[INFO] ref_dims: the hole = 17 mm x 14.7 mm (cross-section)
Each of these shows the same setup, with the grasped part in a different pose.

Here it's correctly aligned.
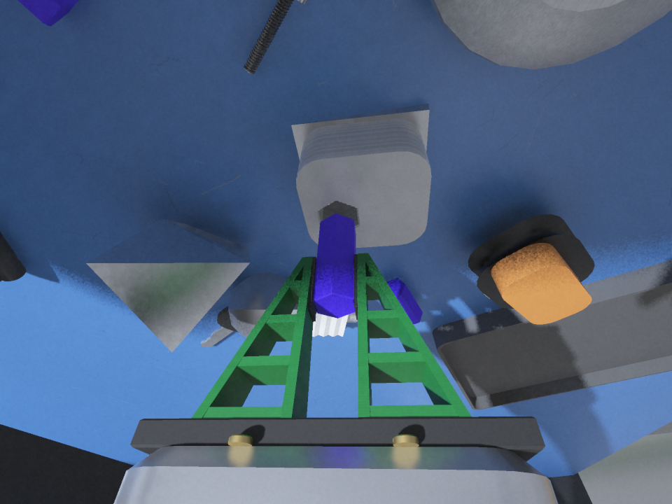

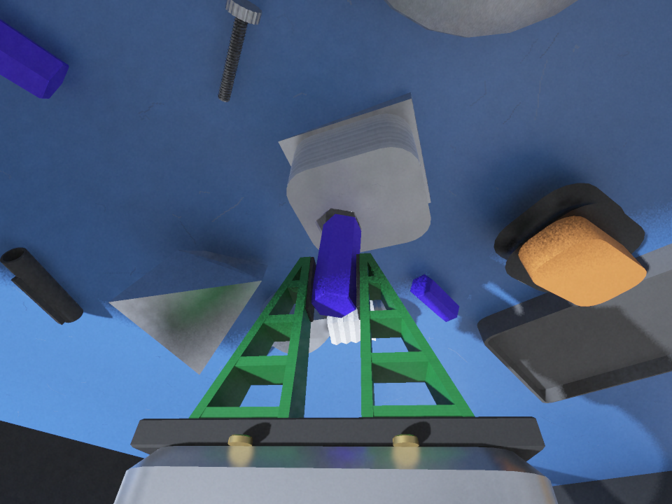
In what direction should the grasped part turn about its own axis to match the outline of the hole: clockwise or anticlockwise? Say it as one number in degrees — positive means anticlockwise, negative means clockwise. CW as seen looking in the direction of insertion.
-3
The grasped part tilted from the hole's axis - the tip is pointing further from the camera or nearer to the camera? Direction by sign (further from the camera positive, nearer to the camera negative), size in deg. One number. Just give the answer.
0
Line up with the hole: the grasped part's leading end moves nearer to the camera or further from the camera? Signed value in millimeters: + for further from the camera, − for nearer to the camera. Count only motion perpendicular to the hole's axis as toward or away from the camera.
+1
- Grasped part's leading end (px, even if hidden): (342, 227)

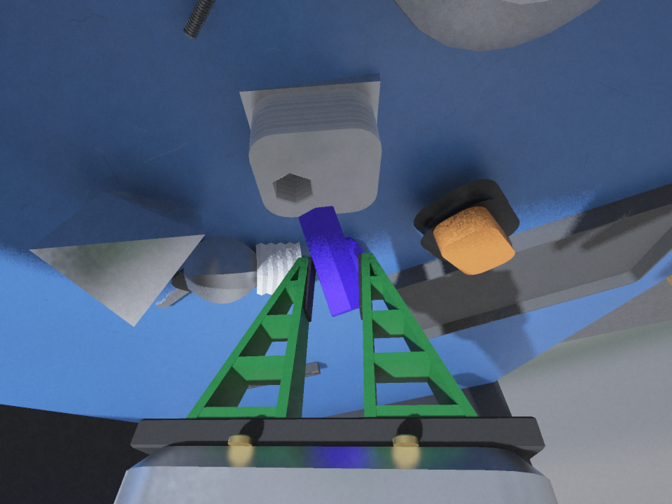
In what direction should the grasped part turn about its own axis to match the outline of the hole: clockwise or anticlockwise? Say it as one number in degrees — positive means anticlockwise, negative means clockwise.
-1
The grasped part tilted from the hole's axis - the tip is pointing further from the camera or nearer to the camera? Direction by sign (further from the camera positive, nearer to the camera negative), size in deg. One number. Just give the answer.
-18
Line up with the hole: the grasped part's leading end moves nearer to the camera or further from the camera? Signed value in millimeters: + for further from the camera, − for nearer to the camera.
+6
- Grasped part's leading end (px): (316, 214)

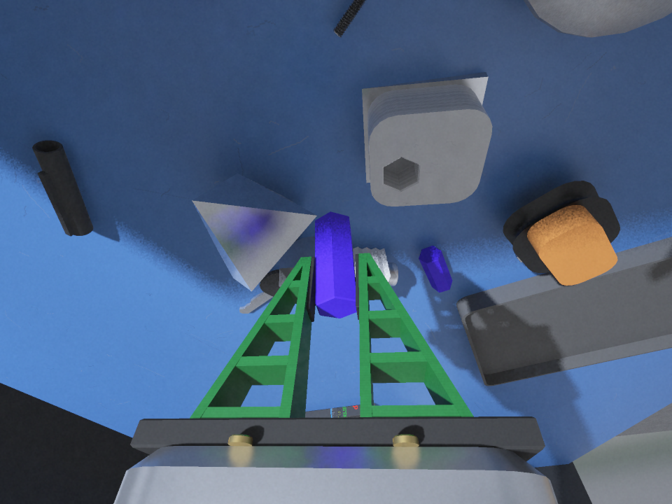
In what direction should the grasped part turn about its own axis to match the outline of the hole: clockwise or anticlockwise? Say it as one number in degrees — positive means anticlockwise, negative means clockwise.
-1
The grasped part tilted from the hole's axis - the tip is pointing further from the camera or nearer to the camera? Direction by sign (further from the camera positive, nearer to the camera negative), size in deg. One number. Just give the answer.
-5
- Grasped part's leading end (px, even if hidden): (333, 224)

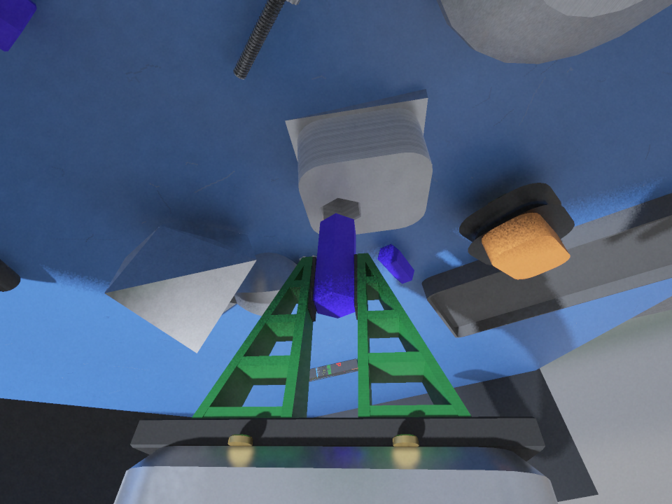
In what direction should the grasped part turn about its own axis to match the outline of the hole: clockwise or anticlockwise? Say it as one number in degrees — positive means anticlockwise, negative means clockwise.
0
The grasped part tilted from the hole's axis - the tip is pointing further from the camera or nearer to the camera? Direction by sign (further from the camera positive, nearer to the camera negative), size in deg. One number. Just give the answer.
+12
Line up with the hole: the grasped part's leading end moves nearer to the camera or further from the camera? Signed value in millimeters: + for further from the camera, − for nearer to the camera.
+1
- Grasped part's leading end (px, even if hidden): (338, 226)

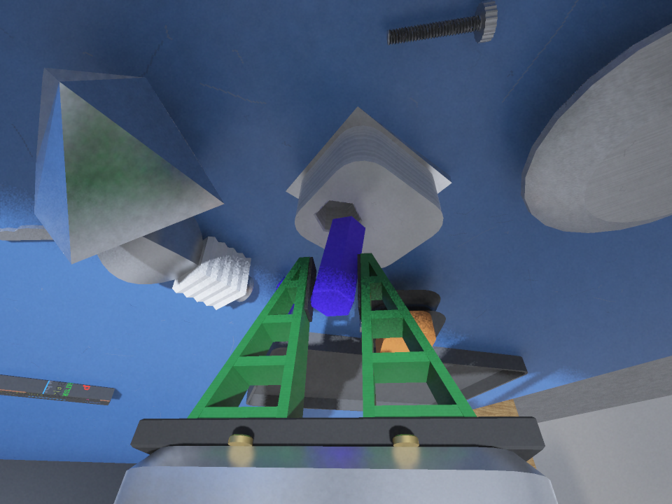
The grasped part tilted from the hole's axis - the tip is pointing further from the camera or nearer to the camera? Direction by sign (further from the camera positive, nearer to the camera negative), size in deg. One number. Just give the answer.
+5
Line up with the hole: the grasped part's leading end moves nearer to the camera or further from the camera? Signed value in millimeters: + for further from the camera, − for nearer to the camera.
-5
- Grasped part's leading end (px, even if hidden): (347, 229)

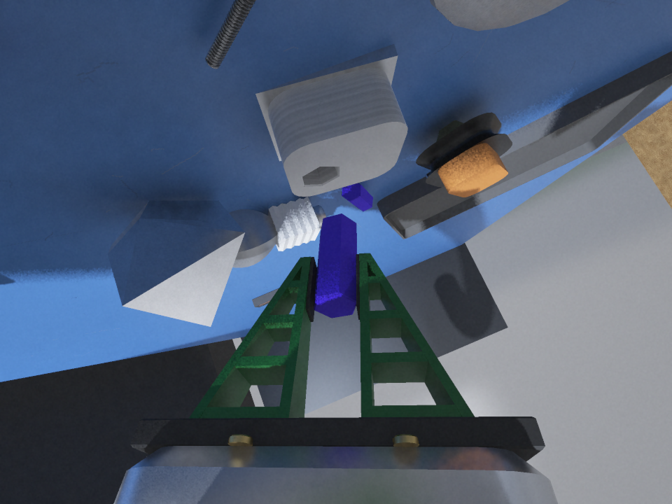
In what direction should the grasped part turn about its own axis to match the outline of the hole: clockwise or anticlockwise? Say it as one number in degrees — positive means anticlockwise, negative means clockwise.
+14
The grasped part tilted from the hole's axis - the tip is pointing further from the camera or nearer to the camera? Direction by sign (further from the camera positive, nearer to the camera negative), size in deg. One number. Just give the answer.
+32
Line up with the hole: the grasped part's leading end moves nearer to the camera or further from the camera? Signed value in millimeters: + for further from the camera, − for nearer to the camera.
+5
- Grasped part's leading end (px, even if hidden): (338, 226)

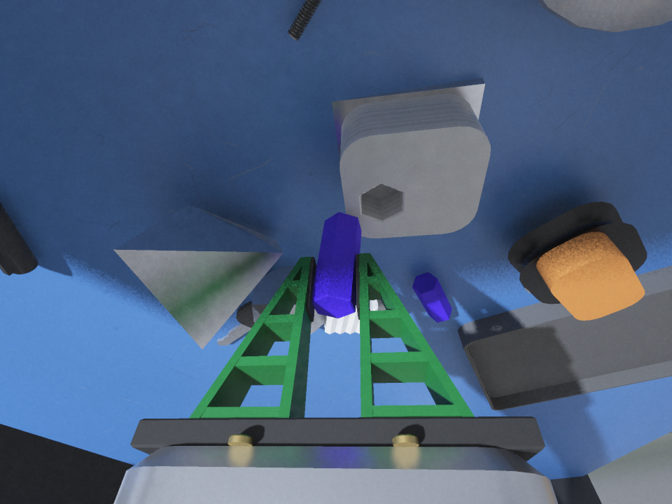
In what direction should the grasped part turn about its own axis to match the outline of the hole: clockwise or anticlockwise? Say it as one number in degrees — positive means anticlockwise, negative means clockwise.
-6
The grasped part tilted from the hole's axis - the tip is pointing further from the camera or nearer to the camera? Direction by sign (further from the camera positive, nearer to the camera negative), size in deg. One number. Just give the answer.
-3
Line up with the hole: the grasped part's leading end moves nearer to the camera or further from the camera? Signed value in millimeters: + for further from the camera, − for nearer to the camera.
-8
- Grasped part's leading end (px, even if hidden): (343, 225)
